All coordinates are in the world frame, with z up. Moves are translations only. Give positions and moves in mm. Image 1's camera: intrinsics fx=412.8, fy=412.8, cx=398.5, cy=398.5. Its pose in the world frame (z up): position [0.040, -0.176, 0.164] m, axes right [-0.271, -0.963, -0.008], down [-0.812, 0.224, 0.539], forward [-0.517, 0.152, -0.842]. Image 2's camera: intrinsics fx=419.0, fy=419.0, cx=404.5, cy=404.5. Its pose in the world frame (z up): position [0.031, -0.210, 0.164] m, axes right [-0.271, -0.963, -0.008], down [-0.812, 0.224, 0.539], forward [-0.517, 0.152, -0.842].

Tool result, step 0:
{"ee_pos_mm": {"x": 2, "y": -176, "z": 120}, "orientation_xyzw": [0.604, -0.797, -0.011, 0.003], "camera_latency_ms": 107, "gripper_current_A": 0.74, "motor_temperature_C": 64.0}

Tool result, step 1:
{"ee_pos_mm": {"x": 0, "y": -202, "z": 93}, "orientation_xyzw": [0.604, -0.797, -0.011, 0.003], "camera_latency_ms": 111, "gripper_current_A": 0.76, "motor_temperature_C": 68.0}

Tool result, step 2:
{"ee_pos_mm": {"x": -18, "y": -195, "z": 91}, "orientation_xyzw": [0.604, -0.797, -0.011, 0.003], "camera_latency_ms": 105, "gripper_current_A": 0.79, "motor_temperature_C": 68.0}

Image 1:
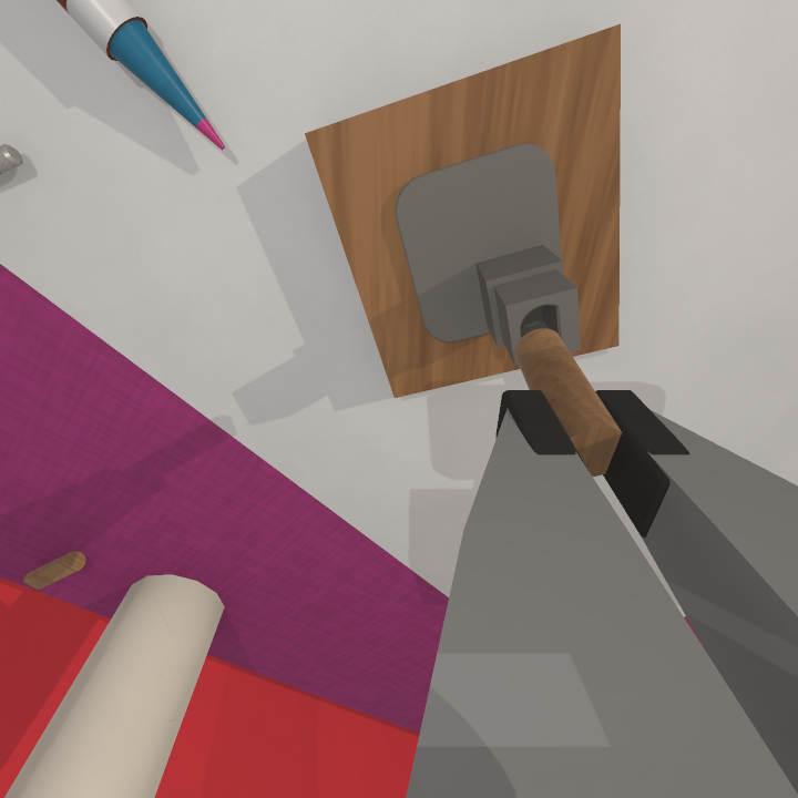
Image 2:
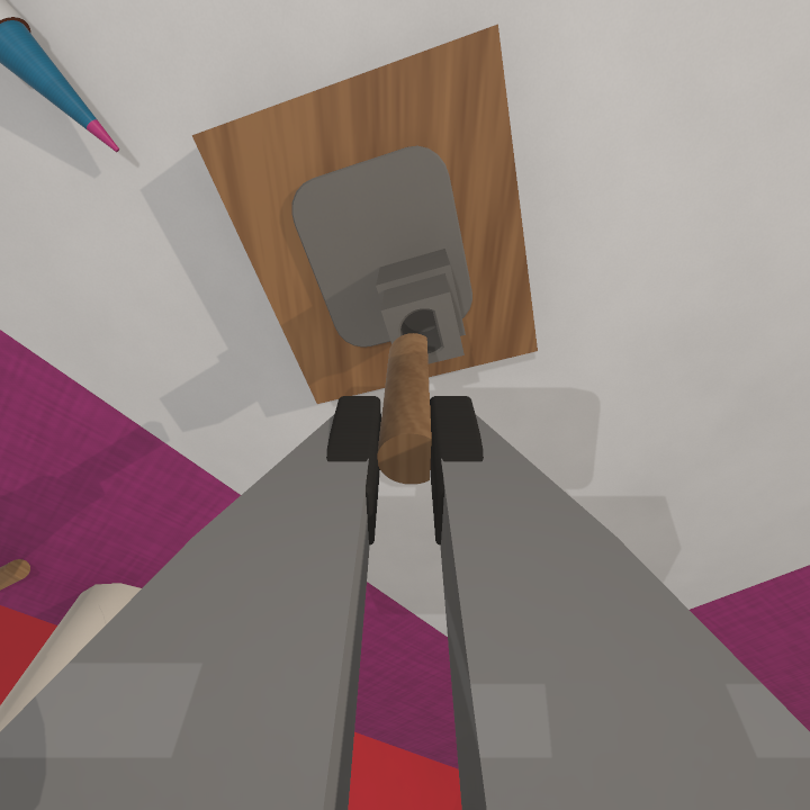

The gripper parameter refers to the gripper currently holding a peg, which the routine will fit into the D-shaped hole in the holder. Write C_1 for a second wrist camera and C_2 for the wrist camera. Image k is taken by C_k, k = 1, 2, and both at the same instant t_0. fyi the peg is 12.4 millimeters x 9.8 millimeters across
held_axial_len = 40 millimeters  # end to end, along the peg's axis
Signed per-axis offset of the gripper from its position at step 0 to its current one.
{"x": -20, "y": -19, "z": -29}
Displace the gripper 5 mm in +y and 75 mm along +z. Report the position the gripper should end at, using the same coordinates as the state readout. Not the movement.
{"x": -18, "y": -190, "z": 166}
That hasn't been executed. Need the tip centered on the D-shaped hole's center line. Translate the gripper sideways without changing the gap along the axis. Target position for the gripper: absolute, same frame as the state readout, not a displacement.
{"x": -16, "y": -199, "z": 91}
